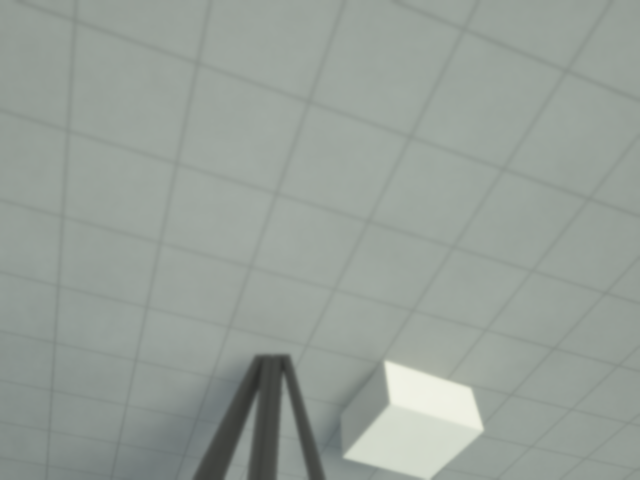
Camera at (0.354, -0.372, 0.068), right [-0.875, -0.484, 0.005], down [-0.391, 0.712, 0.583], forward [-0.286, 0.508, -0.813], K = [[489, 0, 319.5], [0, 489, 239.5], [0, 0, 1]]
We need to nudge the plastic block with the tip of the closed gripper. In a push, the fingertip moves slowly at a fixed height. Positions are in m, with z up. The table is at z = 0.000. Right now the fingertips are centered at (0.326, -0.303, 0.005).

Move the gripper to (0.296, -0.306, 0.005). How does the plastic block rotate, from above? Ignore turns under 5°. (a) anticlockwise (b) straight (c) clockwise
c
